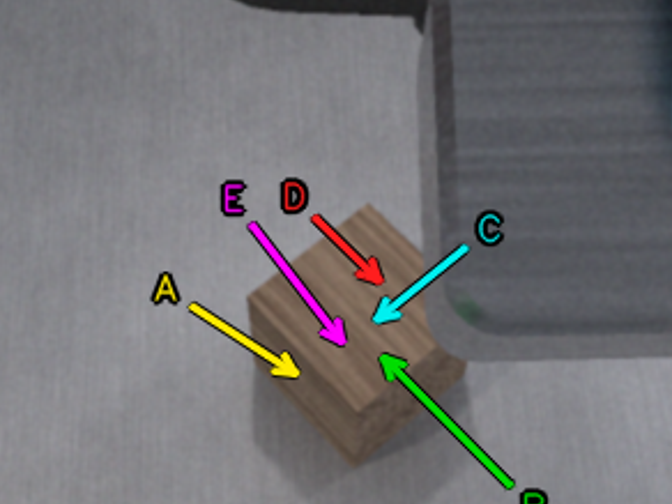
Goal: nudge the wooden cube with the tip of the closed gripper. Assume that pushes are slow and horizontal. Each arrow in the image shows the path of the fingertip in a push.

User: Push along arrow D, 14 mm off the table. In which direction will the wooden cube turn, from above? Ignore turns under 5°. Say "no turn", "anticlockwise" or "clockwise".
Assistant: clockwise
